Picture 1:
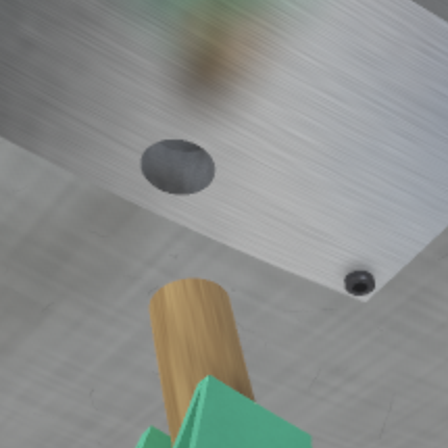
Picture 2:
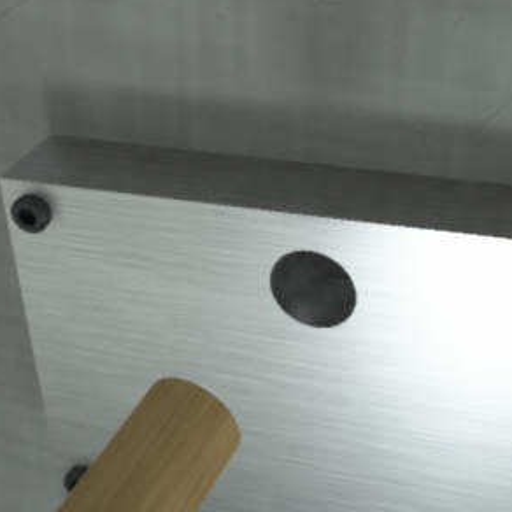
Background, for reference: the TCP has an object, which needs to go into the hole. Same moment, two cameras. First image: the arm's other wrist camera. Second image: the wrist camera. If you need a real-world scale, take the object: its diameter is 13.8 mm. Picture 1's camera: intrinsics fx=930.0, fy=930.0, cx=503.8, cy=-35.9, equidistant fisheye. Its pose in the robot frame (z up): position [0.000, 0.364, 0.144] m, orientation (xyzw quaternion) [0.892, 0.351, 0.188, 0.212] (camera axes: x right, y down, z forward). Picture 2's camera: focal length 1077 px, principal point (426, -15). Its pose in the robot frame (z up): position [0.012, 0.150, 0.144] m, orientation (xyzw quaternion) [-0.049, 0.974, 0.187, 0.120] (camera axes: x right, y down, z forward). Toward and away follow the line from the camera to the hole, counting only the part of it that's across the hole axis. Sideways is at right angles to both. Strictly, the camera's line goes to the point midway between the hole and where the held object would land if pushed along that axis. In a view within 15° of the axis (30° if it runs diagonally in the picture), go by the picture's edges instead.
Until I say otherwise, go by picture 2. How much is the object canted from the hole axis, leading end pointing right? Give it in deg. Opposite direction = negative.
3

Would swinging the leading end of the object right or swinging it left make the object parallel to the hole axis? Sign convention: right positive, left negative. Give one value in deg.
-3

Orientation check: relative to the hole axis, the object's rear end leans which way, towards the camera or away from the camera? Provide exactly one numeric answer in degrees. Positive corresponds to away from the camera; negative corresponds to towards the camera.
11
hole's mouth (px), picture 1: (177, 167)
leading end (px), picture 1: (189, 306)
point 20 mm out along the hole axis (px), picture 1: (168, 247)
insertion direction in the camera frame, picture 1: [-0.19, -0.51, 0.84]
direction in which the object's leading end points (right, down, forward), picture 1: [-0.38, -0.47, 0.80]
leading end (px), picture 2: (194, 417)
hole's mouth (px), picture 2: (312, 289)
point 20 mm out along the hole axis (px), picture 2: (262, 377)
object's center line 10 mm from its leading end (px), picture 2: (149, 480)
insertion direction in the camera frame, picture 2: [0.25, -0.35, 0.90]
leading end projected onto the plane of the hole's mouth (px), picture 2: (280, 279)
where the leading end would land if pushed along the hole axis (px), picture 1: (199, 182)
